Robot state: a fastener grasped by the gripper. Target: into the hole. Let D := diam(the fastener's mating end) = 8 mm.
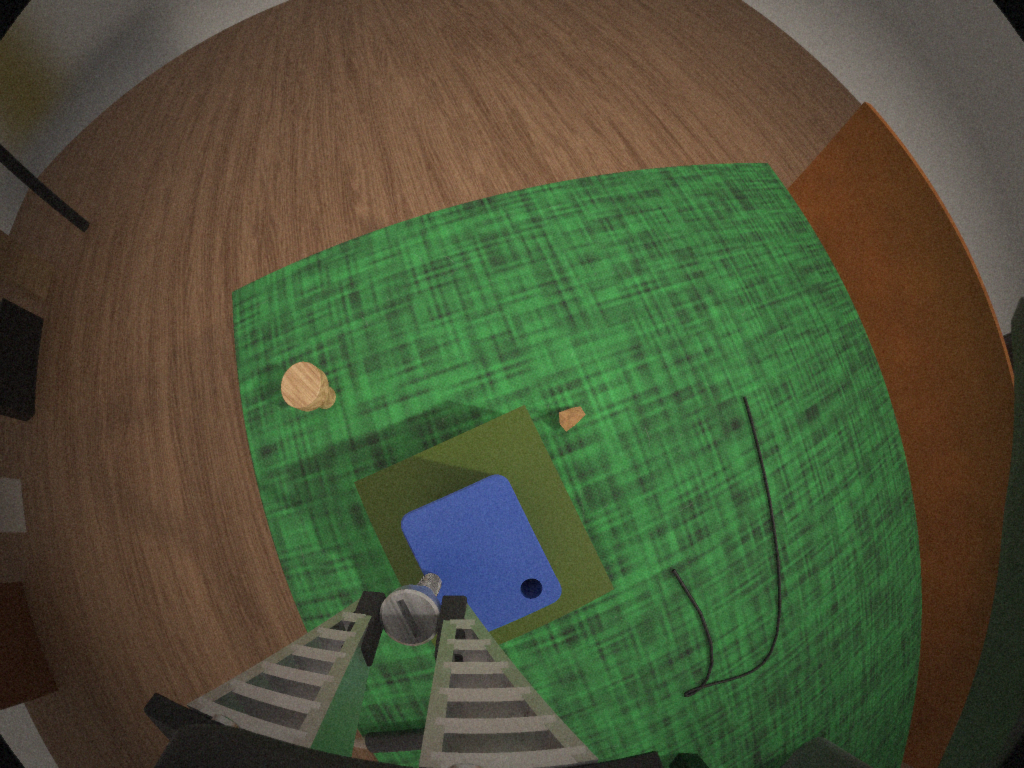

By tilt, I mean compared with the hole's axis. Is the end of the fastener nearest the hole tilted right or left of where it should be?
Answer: left
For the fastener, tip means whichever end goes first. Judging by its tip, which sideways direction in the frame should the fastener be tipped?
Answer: Right
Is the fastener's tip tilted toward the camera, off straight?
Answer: No.
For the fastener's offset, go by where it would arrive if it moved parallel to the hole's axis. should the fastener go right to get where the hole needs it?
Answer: yes
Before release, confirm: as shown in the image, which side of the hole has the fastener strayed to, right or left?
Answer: Left
